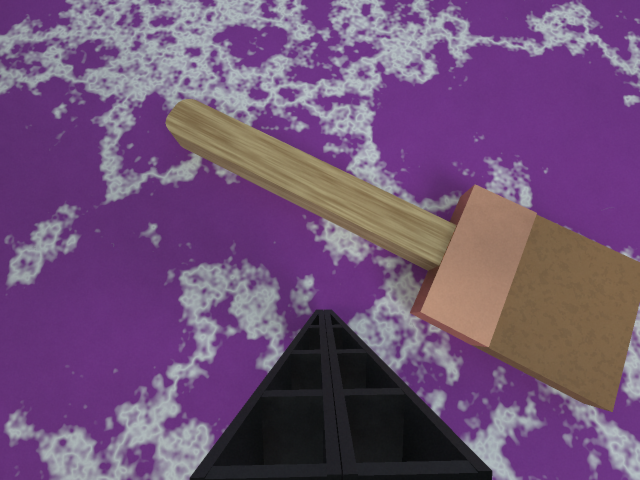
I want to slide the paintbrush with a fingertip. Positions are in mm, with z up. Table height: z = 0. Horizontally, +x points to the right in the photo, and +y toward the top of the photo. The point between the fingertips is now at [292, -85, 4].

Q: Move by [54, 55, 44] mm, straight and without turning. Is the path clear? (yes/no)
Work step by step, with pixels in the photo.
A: Path of the gripper's tip: [323, 328] to [512, 133]
Height above the table: 4 mm to 48 mm
Nothing is in the way.
Answer: yes

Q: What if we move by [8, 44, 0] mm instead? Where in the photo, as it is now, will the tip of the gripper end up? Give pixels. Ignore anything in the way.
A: [342, 218]
